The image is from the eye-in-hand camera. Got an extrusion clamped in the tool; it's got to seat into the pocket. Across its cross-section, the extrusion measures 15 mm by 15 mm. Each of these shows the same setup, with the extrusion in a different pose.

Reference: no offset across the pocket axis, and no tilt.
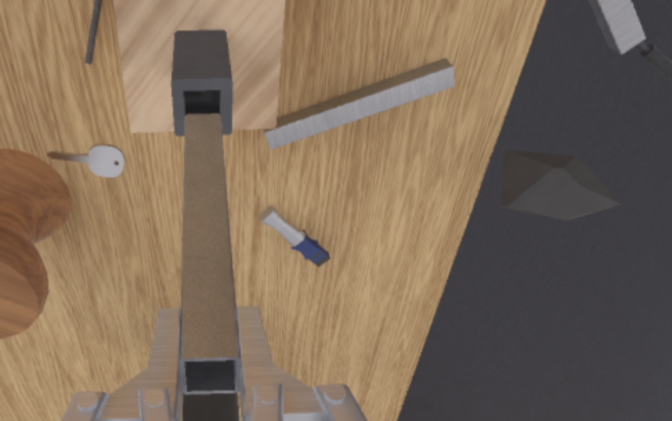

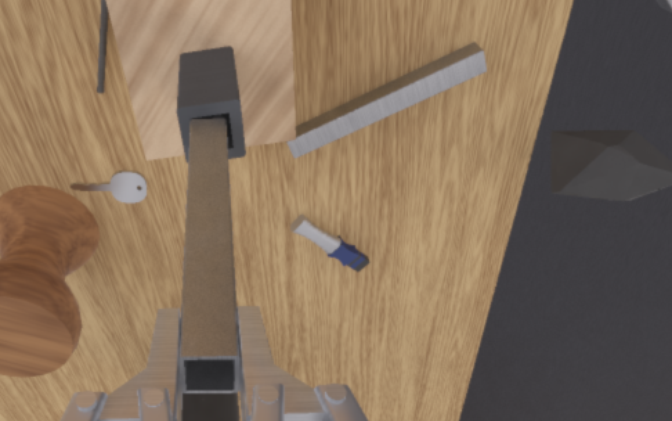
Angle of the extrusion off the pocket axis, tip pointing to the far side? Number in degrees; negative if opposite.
1

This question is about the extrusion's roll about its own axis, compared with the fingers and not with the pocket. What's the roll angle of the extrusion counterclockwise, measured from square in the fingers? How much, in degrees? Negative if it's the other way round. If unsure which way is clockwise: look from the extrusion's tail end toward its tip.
0

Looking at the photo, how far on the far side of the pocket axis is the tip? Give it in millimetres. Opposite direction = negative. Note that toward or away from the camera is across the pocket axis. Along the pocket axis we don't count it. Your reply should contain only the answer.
-0.8
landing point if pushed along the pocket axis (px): (208, 132)

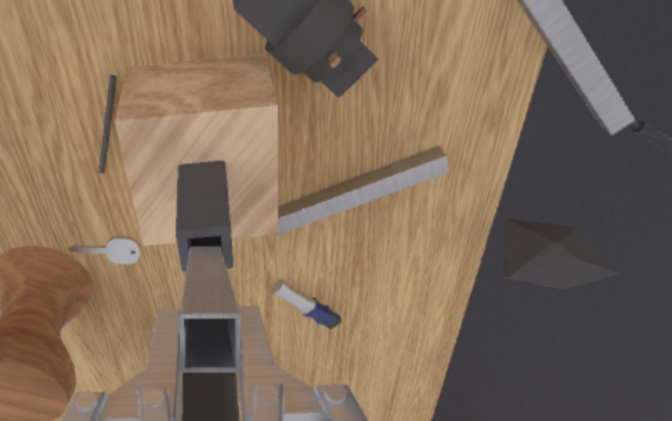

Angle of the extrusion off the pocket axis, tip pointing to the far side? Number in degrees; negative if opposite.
32

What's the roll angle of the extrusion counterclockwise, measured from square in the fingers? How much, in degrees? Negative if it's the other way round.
-2

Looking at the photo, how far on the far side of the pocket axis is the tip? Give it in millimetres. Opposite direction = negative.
-2.1
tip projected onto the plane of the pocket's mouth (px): (205, 246)

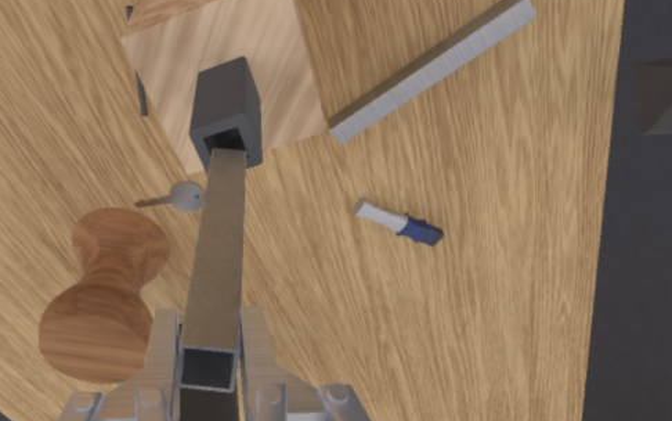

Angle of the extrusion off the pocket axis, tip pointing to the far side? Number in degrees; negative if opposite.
10

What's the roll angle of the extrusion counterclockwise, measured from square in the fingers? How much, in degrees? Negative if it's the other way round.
-6

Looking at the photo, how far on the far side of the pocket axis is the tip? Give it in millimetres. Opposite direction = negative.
2.4
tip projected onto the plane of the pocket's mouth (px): (228, 152)

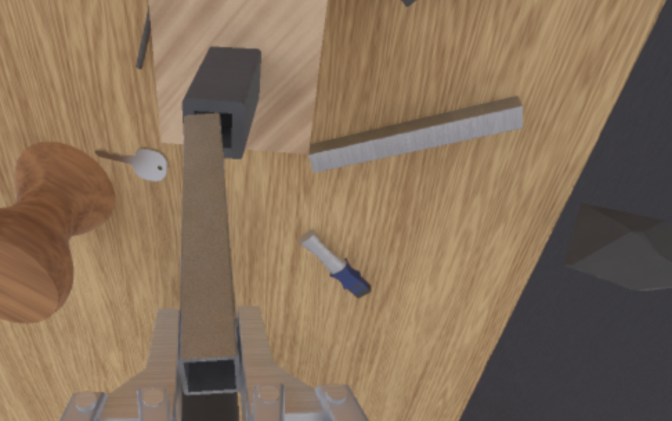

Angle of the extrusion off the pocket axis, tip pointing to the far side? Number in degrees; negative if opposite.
4

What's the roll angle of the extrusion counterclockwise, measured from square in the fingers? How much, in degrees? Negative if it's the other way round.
3

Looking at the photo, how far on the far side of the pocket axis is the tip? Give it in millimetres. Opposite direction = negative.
-2.8
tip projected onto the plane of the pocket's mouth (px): (207, 121)

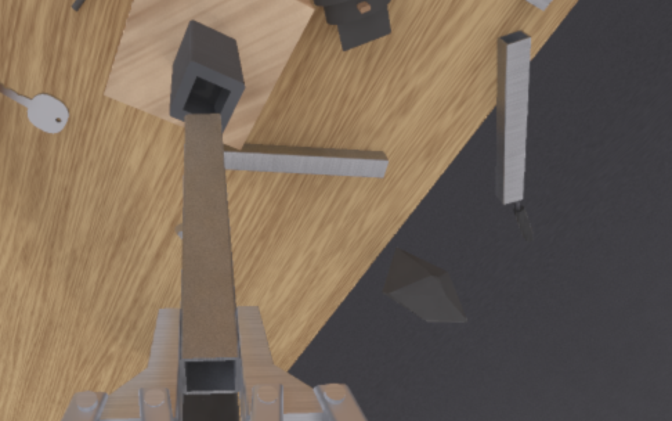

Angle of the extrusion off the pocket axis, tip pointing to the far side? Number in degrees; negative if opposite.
-2

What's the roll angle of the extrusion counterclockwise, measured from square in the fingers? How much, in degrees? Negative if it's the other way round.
0

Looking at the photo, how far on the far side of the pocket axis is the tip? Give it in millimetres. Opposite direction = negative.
3.4
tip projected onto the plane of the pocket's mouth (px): (202, 108)

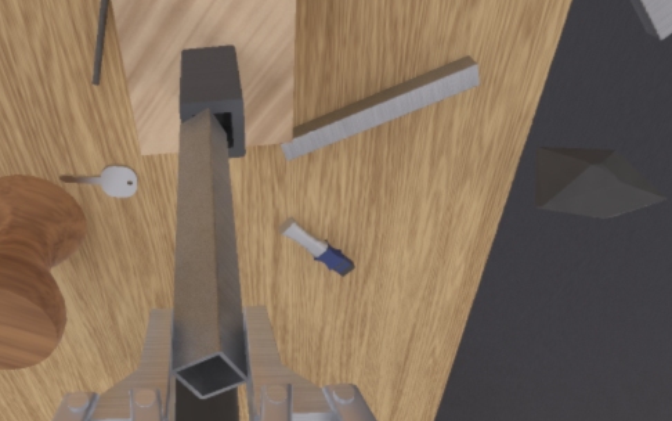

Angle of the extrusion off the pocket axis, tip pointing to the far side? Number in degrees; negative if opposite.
0

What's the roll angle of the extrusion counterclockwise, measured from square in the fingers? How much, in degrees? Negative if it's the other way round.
31

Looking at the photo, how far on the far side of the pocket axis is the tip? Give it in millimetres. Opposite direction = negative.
-2.1
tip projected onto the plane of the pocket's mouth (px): (203, 127)

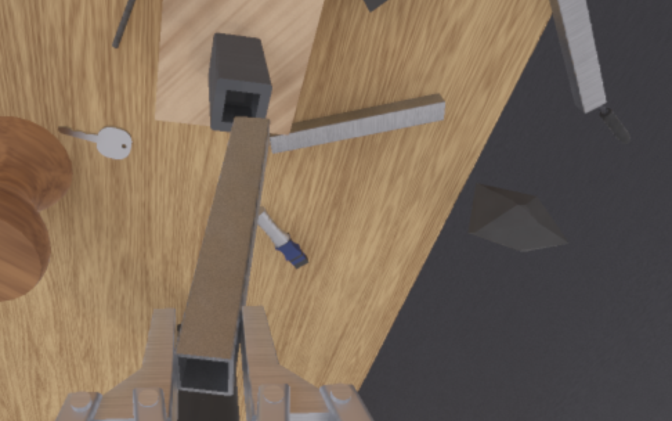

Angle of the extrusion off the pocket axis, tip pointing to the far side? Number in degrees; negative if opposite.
3

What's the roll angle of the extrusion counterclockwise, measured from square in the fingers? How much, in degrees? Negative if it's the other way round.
0

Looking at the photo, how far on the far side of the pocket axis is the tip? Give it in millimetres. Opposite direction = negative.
-9.1
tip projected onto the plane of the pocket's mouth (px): (244, 89)
